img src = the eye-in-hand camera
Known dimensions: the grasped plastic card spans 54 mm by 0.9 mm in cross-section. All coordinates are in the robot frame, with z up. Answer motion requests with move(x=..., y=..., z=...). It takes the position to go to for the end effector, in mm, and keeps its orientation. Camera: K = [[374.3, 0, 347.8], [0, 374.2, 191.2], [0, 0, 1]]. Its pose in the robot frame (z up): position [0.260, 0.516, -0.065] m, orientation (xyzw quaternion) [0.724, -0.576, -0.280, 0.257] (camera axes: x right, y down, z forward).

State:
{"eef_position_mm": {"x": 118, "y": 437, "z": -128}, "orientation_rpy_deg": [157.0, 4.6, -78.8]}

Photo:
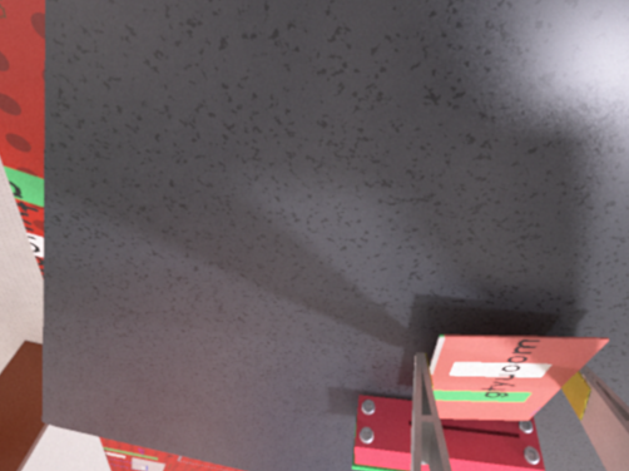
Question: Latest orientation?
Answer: [157.0, 4.6, -78.8]
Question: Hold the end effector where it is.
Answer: move(x=118, y=437, z=-128)
